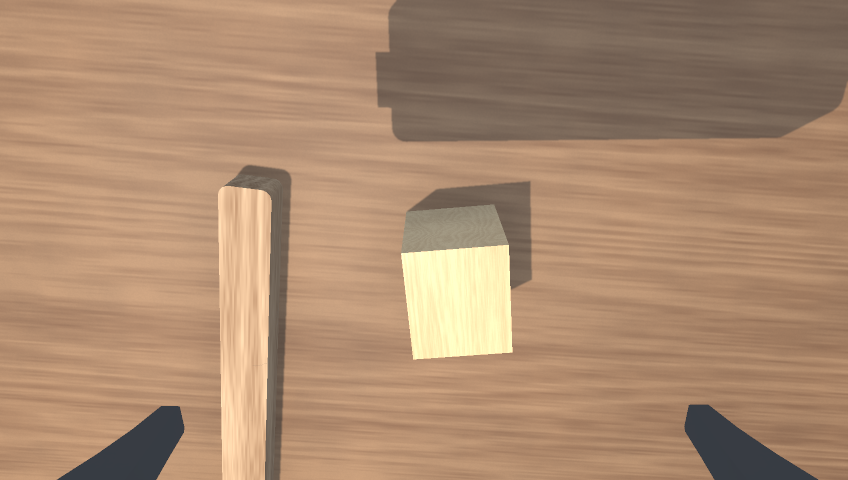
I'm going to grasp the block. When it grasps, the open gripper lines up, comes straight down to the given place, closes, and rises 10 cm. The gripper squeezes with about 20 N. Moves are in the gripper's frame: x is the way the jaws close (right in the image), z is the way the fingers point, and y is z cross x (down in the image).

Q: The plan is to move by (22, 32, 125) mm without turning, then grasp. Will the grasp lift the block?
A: Yes.

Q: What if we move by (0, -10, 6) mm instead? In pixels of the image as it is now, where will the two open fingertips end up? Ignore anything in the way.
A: (185, 360) and (682, 358)
